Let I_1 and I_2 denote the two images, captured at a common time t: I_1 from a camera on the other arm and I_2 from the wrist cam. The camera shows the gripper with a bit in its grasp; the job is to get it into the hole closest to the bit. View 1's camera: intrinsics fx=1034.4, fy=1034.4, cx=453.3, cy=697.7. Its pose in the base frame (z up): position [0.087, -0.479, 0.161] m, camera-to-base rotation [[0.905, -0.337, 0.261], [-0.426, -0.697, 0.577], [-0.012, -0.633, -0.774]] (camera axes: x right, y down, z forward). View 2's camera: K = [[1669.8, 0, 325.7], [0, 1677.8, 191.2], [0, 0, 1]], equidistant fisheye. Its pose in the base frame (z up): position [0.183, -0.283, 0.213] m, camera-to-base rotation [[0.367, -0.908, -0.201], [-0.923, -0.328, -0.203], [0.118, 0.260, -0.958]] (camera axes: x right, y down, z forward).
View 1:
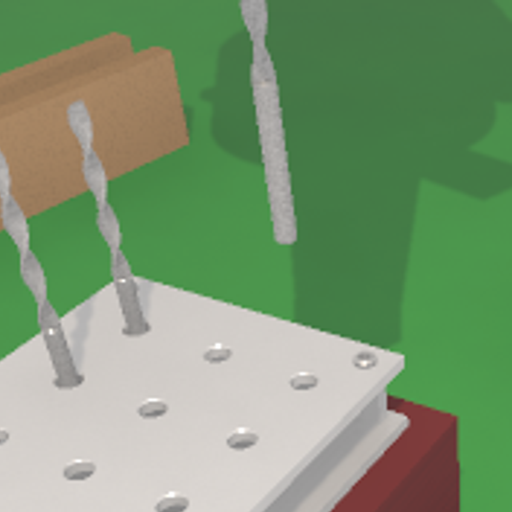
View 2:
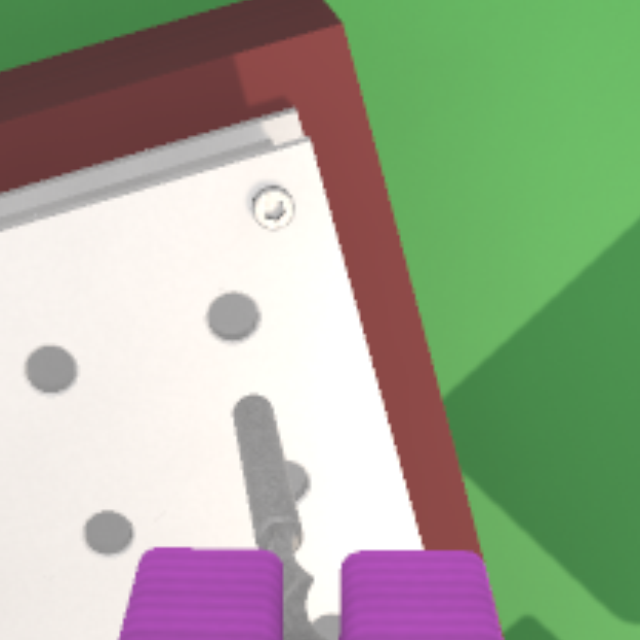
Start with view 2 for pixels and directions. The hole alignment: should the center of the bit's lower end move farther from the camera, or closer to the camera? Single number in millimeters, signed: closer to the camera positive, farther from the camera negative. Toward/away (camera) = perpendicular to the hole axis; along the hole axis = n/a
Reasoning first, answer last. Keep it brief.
View 2: leading end at (252, 411), hole at (233, 318)
View 1: leading end at (286, 240), hole at (303, 380)
Let g be the gap along the axis, d the offset away from view 2's camera, and s the offset to the right in view 2
s ≈ 0.1 mm
In view 2 it looks 8.5 mm out along the axis: 0.34 g + 0.94 d = 8.5
In view 1 it looks 22.6 mm out along the axis: 0.84 g - 0.4 d - 0.38 s = 22.6
Solving: g = 26.7 mm, d = -0.6 mm
So: -0.6
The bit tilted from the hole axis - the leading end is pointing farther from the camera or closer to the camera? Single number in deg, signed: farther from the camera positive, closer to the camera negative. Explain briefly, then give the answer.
If it were straight, the bit would be seen about 23° from end-on
It's seen about 23° from end-on
Its rear end leans 23 - 23 = 0°
So: 0
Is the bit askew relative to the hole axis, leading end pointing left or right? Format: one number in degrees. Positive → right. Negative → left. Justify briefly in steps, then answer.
Leading end at (252, 411)
30 mm back along its center line: (286, 572)
If it were straight, that would be at (285, 571)
The difference has a component of 1.1 px right
At about 13.86 px/mm, that's 1.1 / 13.86 = 0.1 mm
Its rear end leans asin(0.1 / 30) = 0° that way
So: 0
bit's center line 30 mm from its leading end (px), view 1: (258, 39)
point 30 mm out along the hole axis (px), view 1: (281, 222)
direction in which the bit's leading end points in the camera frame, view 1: [0.01, 0.63, 0.78]
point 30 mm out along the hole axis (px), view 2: (255, 432)
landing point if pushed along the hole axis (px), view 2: (232, 312)
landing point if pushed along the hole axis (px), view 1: (306, 379)
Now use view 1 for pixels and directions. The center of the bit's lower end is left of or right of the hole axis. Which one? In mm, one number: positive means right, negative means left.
0.5
